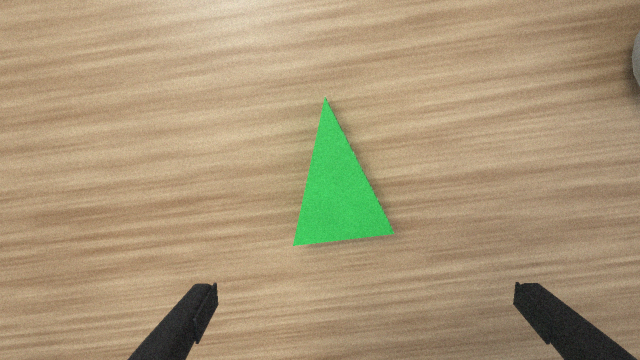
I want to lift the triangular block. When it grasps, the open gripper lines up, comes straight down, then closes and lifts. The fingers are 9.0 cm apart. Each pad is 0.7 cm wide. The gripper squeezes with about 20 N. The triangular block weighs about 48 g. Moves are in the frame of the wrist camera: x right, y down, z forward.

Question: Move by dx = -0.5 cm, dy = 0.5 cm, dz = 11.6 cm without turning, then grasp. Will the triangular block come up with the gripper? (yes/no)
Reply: no
